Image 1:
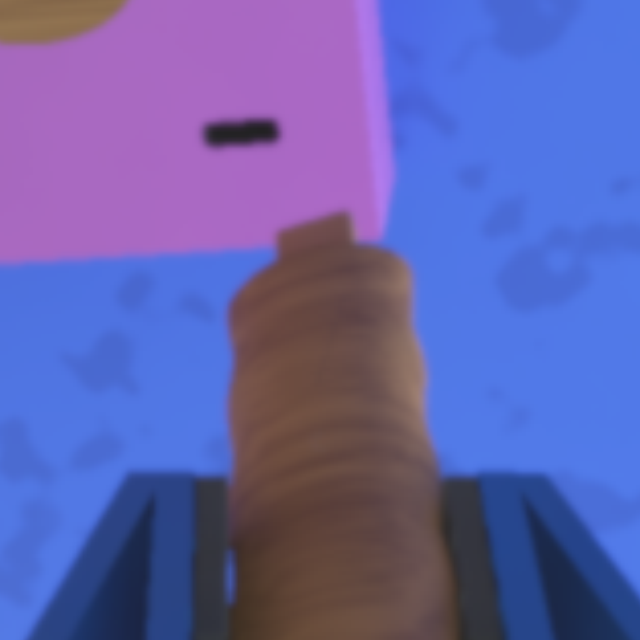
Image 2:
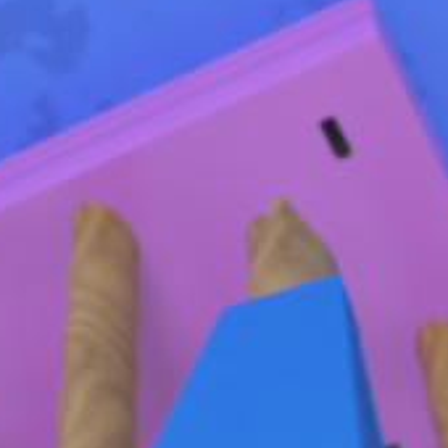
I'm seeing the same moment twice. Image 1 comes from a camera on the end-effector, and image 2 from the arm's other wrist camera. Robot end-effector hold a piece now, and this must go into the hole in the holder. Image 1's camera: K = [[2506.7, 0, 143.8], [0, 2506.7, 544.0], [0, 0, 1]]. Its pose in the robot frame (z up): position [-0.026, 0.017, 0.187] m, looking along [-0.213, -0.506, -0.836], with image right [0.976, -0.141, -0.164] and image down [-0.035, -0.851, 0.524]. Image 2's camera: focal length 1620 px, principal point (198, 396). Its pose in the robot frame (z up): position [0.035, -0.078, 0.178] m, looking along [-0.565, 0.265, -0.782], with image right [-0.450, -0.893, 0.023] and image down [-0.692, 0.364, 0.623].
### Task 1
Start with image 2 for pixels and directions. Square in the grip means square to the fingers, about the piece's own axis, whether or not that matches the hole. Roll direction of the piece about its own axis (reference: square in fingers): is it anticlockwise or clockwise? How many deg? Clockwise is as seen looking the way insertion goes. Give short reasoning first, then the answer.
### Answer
Across its tip, its midline runs from (285, 218) to (296, 210)
Square in the fingers, that would run from (284, 216) to (297, 212)
So it's rolled about 19° anticlockwise
Final answer: anticlockwise, 19°
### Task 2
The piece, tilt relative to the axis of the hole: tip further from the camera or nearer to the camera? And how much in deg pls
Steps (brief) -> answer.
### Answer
Tip at (291, 214)
10 mm back along its center line: (293, 258)
If it were straight, that would be at (298, 270)
The difference has a component of 11.3 px nearer to the camera
At about 8.62 px/mm, that's 11.3 / 8.62 = 1.3 mm
Its back end leans asin(1.3 / 10) = 7° that way, so its tip points further from the camera
Final answer: further, 7°
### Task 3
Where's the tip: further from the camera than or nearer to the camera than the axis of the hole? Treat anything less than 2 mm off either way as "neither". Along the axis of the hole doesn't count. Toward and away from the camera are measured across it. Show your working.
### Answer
Image 2: tip at (291, 214), hole at (335, 138)
Image 1: tip at (314, 228), hole at (240, 133)
Let g be the gap along the axis, d the offset away from image 2's camera, and s the offset to the right in image 2
s ≈ -6.0 mm
In image 2 it looks 6.7 mm out along the axis: 0.5 g + 0.86 d + 0.03 s = 6.7
In image 1 it looks 6.5 mm across the axis (right is positive): -0.99 d + 0.14 s = 6.5
Solving: g = 26.5 mm, d = -7.4 mm
Final answer: nearer
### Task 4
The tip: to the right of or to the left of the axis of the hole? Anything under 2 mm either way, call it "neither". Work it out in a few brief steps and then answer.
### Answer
Tip at (291, 214), hole at (335, 138)
Gap along the axis ≈ 26.4 mm
Pushed straight in, it lands at (275, 90)
Its miss has a component of 52.3 px to the left
Scale that way ≈ 8.71 px/mm
Offset = 52.3 / 8.71 = 6.0 mm
Final answer: left
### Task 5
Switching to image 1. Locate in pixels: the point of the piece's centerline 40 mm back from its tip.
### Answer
(336, 551)
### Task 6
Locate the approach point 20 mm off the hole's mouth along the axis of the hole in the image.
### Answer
(202, 245)
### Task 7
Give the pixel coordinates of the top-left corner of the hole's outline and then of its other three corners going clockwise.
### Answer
(200, 122), (278, 116), (281, 143), (203, 149)
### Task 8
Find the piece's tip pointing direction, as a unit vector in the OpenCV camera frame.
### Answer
[0.03, -0.52, 0.85]
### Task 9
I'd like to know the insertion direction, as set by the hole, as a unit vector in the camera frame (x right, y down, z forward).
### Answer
[0.16, -0.52, 0.84]
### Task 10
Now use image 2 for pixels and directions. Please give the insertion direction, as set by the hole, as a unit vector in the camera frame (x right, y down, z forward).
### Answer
[-0.02, -0.62, 0.78]
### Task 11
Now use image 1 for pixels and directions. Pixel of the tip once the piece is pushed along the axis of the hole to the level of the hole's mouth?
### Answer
(352, 78)
